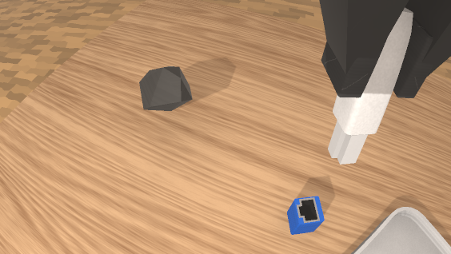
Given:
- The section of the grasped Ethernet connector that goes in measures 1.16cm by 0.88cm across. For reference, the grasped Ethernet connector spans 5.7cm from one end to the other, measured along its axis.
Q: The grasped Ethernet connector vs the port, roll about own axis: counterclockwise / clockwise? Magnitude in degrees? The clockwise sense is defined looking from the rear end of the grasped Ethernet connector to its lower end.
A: Clockwise, 1°
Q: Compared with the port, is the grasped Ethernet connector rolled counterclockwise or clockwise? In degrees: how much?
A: Clockwise, 1°
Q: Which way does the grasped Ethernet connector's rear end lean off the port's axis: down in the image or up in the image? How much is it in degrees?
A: Up, 11°
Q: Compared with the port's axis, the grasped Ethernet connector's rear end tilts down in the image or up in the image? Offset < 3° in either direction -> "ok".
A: Up
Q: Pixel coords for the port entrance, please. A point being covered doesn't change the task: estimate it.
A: (309, 209)
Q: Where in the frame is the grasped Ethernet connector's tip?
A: (342, 153)
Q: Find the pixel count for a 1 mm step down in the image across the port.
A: 1.7
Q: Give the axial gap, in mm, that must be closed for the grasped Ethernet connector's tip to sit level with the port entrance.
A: 56.7 mm
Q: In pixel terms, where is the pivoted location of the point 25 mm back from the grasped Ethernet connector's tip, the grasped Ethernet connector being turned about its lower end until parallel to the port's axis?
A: (368, 108)
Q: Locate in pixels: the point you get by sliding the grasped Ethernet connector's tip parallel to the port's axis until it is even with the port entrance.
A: (303, 210)
